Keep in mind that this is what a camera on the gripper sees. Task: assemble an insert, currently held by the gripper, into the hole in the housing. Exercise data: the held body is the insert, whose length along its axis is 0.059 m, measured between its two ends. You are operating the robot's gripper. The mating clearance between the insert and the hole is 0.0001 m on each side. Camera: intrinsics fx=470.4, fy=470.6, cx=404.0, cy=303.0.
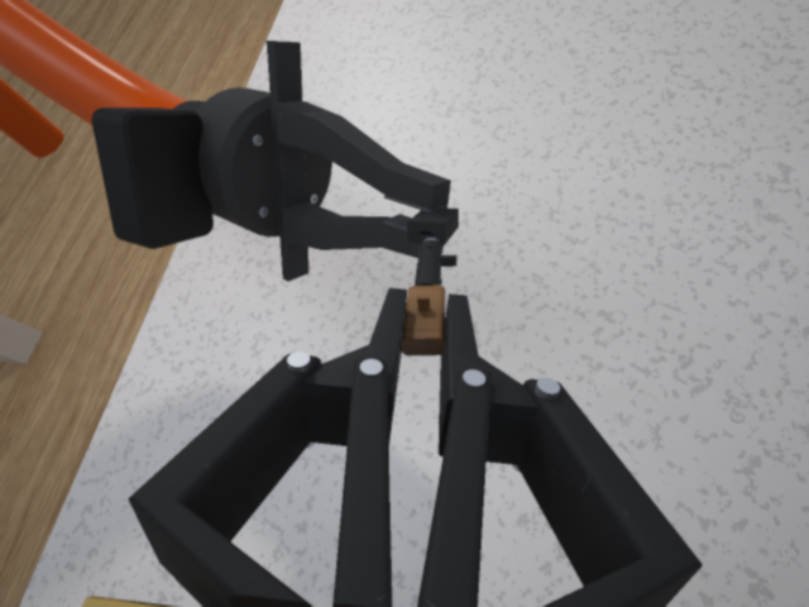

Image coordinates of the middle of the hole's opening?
[426, 233]

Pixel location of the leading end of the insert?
[431, 238]

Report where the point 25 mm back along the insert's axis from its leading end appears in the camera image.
[428, 276]

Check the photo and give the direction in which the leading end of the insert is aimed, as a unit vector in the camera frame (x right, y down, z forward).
[0.08, -0.58, 0.81]

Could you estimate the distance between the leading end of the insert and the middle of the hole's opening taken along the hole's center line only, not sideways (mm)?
5.1 mm

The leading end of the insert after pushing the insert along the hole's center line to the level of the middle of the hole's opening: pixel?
[434, 234]

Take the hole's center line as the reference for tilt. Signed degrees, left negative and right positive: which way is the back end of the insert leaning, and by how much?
+14°

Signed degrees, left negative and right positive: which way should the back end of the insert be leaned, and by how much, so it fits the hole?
-14°

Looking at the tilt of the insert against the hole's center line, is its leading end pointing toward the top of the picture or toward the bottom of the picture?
up

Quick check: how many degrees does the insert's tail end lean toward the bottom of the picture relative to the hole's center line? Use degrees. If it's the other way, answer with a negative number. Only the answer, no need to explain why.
10

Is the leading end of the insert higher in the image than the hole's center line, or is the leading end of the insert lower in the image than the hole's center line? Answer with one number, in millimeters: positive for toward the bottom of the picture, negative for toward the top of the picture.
0.1

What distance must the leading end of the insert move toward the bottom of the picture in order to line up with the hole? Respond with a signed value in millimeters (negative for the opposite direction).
-0.1
